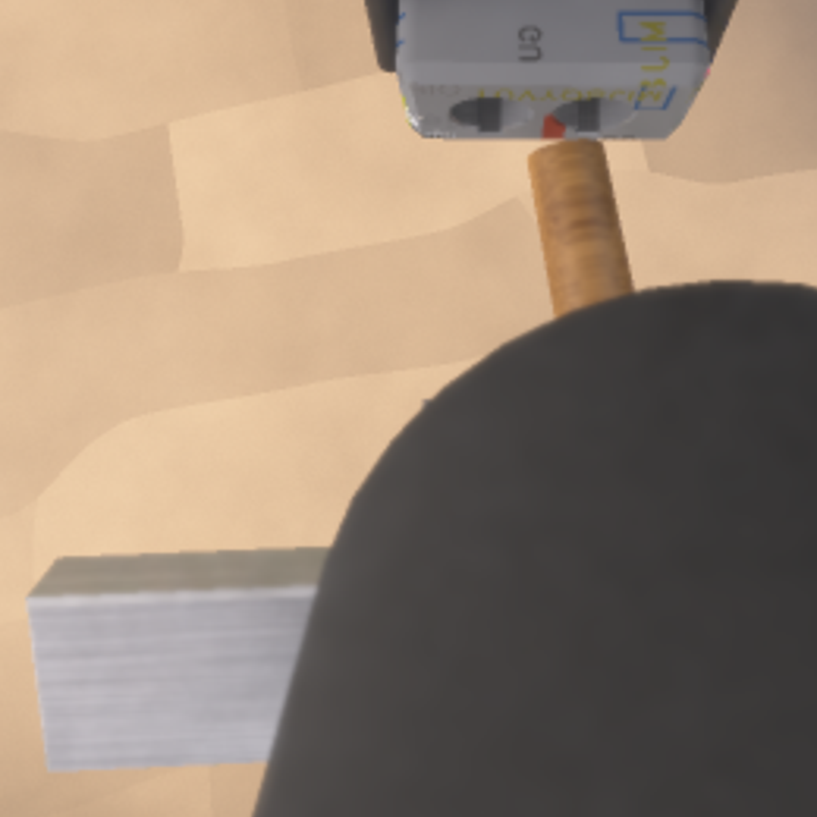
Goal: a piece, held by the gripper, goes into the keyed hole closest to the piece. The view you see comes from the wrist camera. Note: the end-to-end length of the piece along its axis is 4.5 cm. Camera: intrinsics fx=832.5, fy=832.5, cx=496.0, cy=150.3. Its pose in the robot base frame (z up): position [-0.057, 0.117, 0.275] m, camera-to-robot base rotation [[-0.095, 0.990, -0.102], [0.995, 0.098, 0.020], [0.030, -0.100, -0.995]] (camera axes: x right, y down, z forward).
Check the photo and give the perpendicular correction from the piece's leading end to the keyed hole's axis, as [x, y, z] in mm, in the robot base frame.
[-0.4, 4.5, 0.2]
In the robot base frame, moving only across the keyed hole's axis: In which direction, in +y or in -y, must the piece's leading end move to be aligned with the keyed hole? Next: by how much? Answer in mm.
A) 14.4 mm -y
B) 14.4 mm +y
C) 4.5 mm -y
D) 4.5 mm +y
D
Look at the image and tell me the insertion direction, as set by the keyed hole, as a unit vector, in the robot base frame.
[-0.96, -0.08, -0.26]
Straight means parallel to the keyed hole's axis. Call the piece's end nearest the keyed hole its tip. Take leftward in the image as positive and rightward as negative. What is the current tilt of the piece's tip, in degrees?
8.7°
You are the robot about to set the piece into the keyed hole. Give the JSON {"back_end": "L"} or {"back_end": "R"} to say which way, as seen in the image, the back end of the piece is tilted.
{"back_end": "R"}
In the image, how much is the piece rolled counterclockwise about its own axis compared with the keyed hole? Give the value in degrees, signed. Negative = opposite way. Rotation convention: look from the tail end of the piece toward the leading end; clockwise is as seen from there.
0.0
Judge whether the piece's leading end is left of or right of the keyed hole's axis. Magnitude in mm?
Left, 4.5 mm
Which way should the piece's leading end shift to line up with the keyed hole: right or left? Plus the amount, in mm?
Right, 4.5 mm
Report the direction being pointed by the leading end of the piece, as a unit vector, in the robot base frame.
[-0.94, -0.23, -0.26]
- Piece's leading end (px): (565, 154)
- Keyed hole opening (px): (593, 115)
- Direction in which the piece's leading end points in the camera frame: [-0.15, -0.93, 0.35]
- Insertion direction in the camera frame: [0.00, -0.93, 0.35]
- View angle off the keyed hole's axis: 66.9°
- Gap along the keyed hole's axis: 6.4 mm
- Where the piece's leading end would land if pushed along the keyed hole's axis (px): (564, 115)
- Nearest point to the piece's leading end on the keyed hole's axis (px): (594, 153)
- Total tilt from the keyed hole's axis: 8.8°
